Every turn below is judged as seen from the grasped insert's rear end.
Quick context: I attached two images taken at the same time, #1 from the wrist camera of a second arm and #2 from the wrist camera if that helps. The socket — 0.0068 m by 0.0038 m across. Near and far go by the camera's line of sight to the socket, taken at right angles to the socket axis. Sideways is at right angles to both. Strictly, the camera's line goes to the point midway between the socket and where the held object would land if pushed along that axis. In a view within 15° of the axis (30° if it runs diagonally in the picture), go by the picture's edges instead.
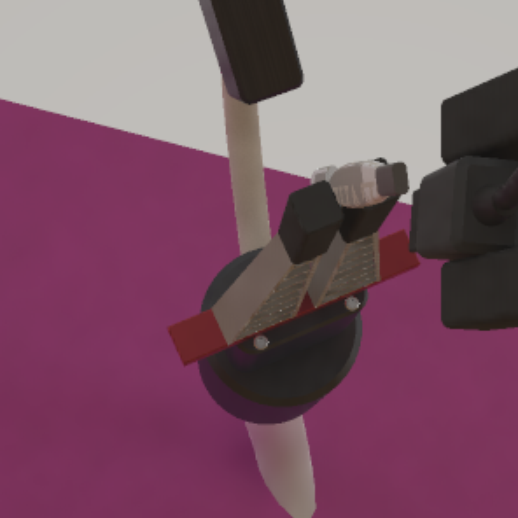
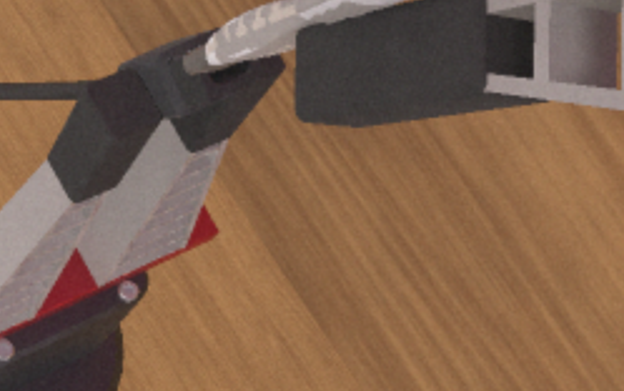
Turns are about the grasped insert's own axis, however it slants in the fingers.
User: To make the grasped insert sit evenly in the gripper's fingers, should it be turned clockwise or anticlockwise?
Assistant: clockwise
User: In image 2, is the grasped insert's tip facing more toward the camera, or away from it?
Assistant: away
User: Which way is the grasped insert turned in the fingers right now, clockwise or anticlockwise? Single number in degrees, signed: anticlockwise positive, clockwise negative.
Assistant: +12.3
